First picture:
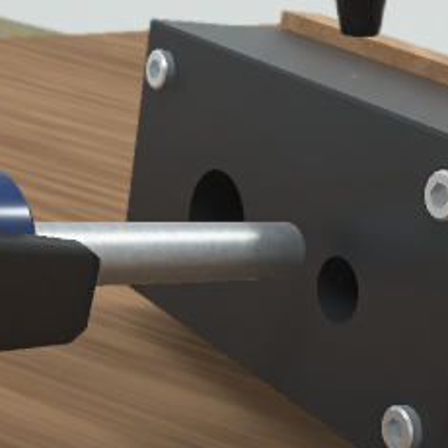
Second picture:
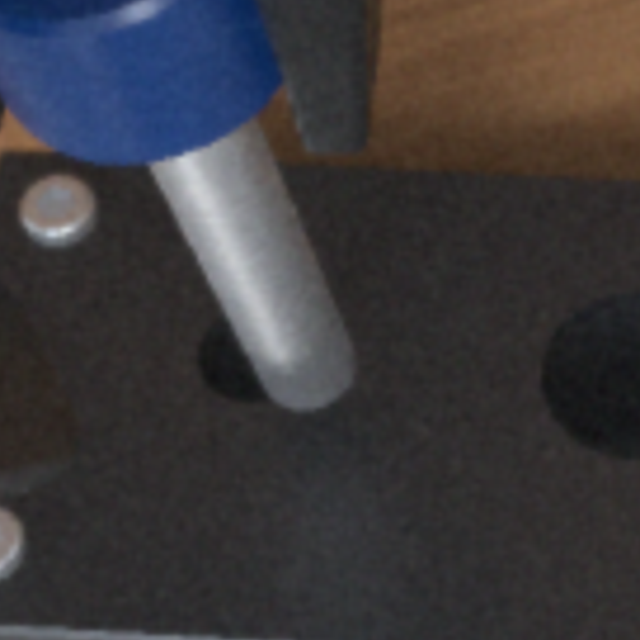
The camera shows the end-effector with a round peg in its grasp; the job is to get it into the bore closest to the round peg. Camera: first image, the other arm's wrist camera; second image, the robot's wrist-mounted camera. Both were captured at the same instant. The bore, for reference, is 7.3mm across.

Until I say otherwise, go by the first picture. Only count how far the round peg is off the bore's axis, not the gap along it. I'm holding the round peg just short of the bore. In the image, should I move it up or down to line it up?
down
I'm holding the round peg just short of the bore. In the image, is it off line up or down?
up
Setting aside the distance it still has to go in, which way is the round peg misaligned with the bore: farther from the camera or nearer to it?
Farther
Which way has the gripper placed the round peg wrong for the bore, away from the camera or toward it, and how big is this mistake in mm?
Away from the camera, 3.2 mm.
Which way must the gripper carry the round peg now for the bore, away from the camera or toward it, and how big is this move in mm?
Toward the camera, 3.2 mm.
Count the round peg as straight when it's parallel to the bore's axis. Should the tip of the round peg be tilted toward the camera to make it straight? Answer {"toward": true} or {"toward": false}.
{"toward": true}
